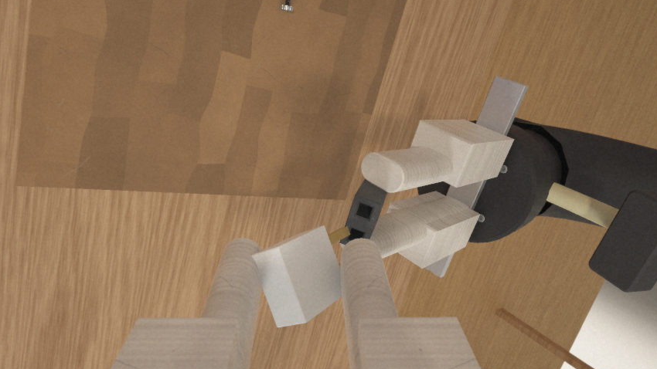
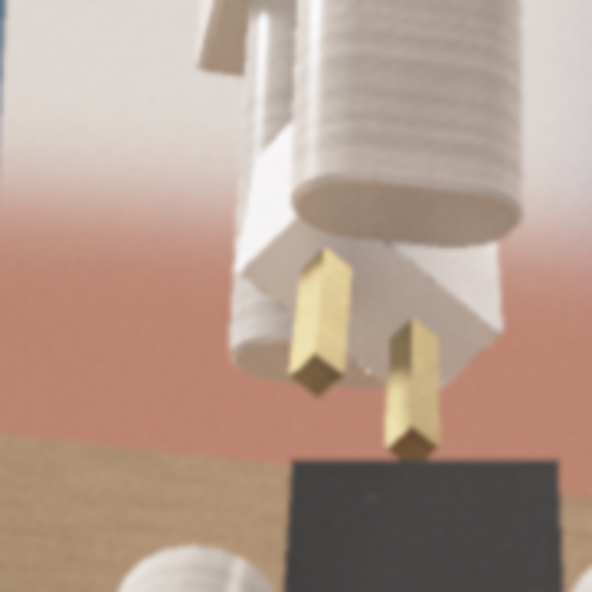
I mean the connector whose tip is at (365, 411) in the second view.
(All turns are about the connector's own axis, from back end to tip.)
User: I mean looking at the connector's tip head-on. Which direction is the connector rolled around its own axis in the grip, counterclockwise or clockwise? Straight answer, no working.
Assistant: clockwise
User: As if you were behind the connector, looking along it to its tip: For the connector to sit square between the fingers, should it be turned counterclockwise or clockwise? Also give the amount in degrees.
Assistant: clockwise, 26°
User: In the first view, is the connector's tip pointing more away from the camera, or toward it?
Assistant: away
